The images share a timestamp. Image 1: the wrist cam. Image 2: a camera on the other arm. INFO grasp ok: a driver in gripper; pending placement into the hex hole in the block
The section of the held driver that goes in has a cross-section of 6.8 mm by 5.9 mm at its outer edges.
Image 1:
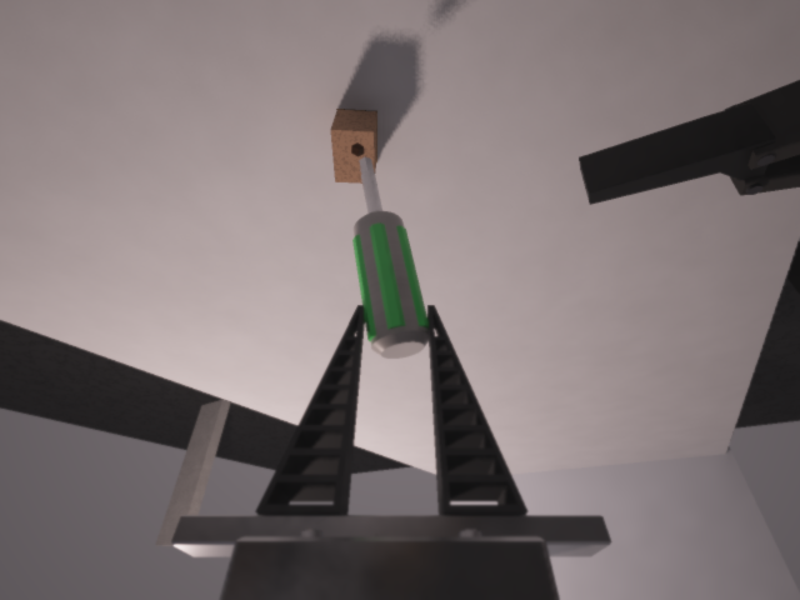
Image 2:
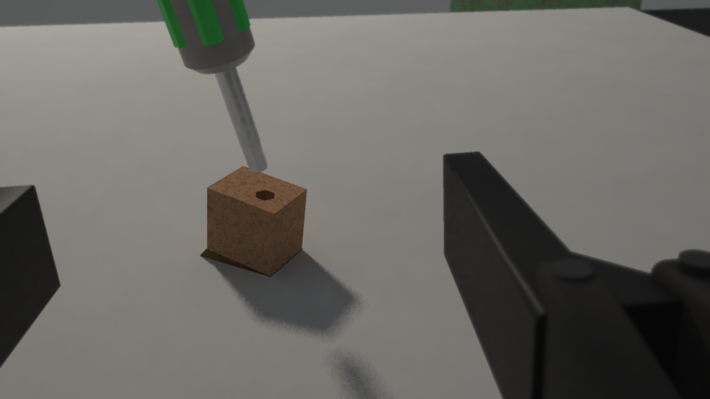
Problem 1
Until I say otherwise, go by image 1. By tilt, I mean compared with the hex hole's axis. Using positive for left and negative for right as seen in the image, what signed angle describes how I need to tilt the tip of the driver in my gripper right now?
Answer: -14°
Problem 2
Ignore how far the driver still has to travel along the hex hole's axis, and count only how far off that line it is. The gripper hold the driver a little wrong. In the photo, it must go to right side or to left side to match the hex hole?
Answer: Left side
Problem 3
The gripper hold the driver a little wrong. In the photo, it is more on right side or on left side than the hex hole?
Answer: Right side
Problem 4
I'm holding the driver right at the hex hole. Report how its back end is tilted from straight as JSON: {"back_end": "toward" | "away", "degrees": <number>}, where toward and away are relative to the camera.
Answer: {"back_end": "away", "degrees": 12}
